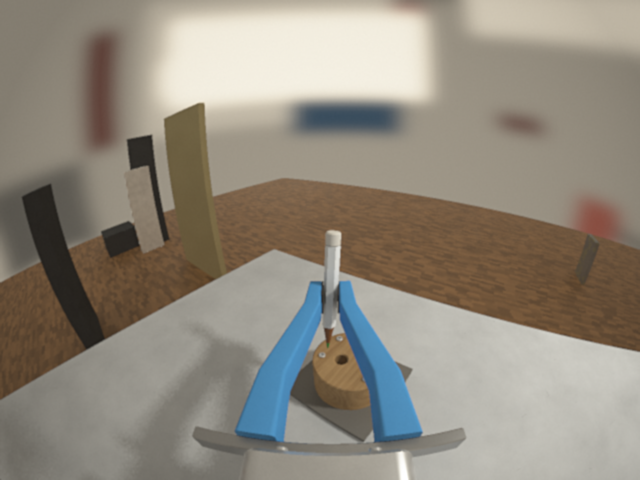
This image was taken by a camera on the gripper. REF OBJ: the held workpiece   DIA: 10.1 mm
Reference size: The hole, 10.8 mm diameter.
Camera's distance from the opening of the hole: 21.5 cm
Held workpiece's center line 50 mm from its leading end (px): (330, 291)
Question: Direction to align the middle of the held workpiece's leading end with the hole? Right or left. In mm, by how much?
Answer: Right, 11 mm
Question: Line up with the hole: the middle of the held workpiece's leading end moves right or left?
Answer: Right
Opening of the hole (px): (341, 359)
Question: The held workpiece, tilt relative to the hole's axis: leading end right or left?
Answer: Left
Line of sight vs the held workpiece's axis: 53°
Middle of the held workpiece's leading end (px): (327, 347)
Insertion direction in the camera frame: [0.01, 0.92, 0.39]
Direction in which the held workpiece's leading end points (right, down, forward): [-0.04, 0.98, 0.21]
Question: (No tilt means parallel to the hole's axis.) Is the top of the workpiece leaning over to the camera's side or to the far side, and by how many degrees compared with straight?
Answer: To the far side, 11 degrees.
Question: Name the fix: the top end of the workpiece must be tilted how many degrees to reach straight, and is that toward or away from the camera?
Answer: 11 degrees toward the camera
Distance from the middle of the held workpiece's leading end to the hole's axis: 11 mm
